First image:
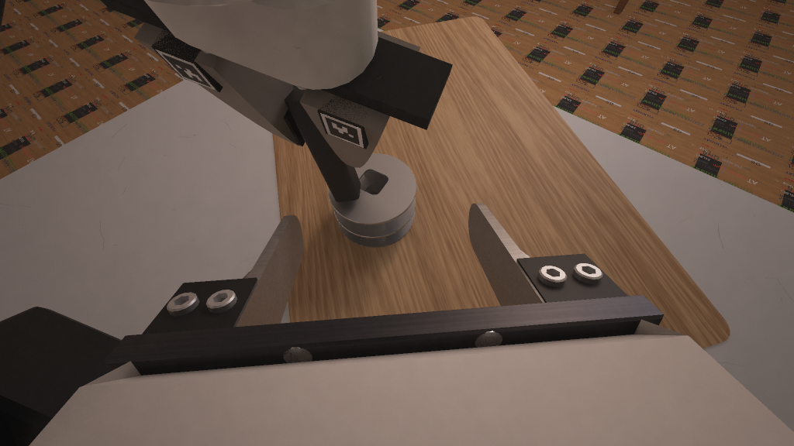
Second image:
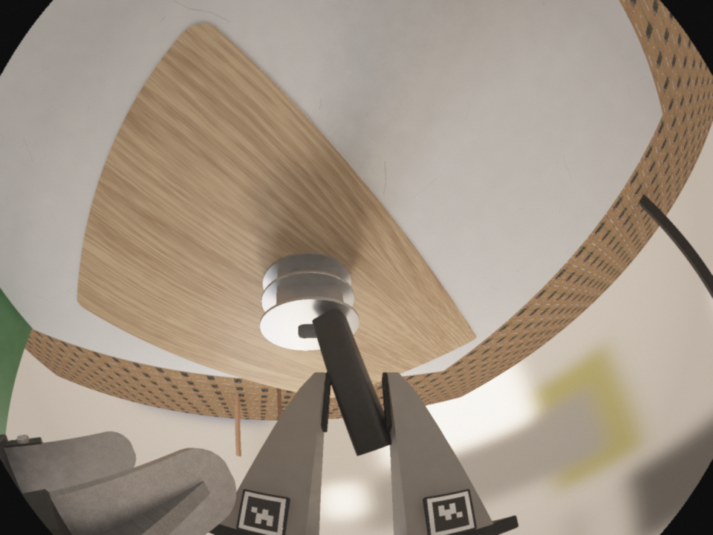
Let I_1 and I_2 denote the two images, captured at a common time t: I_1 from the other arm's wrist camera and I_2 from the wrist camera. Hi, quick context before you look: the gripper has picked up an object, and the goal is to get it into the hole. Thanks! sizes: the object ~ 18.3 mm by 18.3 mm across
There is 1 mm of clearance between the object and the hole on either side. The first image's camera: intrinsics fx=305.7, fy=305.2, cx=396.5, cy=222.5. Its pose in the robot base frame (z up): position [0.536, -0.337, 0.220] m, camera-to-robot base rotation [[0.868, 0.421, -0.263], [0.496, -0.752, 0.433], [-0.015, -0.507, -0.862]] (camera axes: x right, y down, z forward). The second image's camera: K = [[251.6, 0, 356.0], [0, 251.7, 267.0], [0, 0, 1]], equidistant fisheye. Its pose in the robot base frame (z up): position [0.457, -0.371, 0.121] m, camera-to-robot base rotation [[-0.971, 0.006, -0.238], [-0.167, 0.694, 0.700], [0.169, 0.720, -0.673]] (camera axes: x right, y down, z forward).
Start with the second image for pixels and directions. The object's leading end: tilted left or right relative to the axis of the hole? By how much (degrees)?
left, 10°
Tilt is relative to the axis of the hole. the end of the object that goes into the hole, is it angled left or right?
left
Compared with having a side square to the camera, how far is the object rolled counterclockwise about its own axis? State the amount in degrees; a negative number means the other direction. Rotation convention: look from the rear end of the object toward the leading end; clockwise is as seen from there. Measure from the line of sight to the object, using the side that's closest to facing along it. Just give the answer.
15
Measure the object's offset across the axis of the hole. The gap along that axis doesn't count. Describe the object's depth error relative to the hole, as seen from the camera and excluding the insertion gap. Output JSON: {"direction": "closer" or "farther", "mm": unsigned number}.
{"direction": "closer", "mm": 16.6}
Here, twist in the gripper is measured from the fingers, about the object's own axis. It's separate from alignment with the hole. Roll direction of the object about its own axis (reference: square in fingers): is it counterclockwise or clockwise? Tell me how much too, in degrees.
counterclockwise, 19°
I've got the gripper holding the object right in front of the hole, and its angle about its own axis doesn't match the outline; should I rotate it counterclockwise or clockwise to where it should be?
Rotate it 30° clockwise.
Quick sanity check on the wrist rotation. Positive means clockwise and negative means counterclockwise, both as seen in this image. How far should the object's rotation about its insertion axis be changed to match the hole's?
30°
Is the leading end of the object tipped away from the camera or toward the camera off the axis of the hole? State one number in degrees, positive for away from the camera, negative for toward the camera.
-1
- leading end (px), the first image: (348, 191)
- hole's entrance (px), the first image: (372, 181)
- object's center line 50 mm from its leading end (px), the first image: (323, 136)
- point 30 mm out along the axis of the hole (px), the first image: (368, 153)
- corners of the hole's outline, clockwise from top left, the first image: (368, 167), (390, 177), (376, 196), (353, 185)
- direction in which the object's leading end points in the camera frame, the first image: [0.16, 0.57, 0.80]
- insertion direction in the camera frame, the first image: [0.02, 0.51, 0.86]
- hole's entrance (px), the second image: (313, 331)
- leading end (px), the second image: (329, 319)
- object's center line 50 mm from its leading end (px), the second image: (357, 397)
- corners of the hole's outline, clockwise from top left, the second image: (297, 323), (329, 322), (327, 337), (298, 338)
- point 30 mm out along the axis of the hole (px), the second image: (317, 373)
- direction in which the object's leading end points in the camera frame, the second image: [-0.33, -0.71, 0.62]
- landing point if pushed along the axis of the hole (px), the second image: (329, 316)
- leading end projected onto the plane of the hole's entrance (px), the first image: (348, 193)
